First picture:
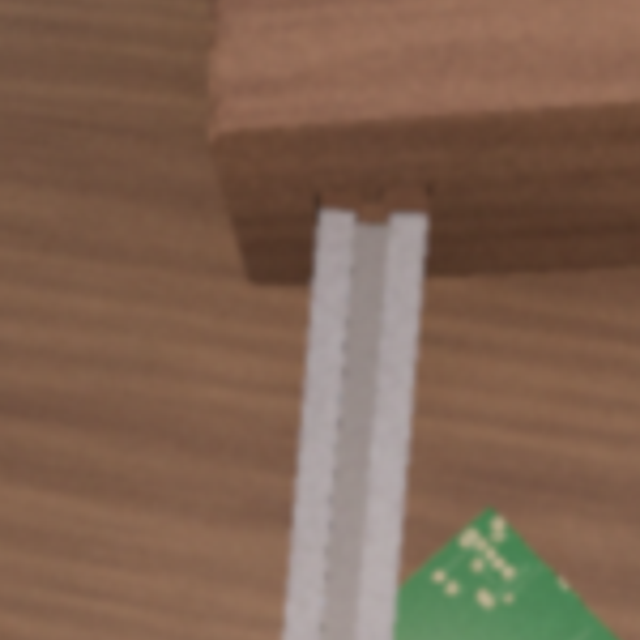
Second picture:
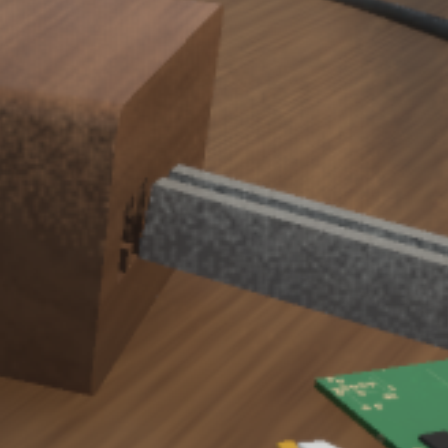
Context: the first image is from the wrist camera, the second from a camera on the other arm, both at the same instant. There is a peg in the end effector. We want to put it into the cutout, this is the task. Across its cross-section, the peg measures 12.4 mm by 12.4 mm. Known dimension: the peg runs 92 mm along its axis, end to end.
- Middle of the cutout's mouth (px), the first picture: (372, 213)
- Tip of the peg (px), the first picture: (372, 228)
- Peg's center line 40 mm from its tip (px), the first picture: (345, 556)
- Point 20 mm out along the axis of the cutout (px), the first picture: (375, 369)
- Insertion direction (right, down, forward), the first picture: [0.00, -0.99, 0.13]
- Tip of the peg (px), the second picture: (157, 210)
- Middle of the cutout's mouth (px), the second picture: (132, 230)
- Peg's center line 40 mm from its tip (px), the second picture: (406, 281)
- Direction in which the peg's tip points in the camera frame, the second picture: [-0.89, -0.32, 0.34]
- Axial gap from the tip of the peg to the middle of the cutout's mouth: 3.6 mm
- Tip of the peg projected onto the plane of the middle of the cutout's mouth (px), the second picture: (135, 206)
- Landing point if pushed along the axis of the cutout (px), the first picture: (372, 199)
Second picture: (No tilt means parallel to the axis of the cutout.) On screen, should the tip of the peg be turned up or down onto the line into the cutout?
down
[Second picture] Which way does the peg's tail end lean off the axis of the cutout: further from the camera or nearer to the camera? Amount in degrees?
Nearer, 4 deg
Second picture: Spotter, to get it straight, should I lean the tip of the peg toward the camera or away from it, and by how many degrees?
Toward the camera, 4°
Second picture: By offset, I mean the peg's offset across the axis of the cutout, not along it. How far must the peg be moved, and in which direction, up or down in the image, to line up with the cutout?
3.9 mm down
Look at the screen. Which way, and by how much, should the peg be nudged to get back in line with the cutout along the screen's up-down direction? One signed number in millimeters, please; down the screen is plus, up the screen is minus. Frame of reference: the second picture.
+3.9 mm
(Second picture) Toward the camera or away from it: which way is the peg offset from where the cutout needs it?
Toward
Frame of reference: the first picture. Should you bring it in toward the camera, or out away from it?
Out away from it
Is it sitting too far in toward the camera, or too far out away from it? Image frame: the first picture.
Too far in toward the camera
